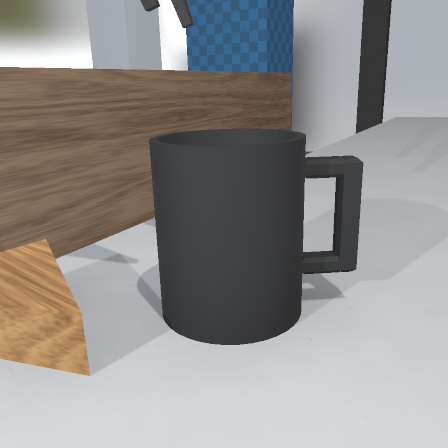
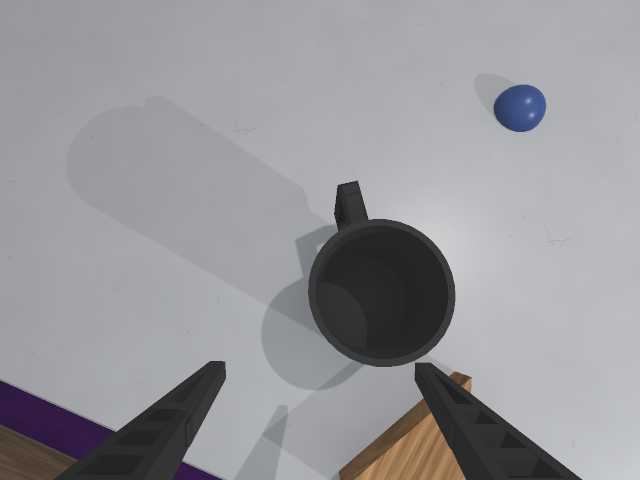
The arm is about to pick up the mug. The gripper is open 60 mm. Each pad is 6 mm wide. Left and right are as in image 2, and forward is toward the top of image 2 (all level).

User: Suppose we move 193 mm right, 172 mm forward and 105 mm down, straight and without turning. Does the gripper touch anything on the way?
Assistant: No

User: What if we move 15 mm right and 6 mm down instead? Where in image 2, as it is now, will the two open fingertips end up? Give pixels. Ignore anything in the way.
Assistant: (275, 366) and (455, 367)

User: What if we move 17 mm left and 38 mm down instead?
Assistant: (209, 358) and (351, 359)

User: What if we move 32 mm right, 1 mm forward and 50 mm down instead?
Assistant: (323, 352) and (454, 353)

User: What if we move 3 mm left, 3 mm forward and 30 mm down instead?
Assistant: (237, 351) and (386, 352)

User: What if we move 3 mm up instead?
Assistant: (223, 370) and (416, 372)

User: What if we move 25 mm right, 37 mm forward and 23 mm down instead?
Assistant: (308, 265) and (456, 266)

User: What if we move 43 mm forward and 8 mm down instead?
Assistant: (238, 243) and (401, 243)
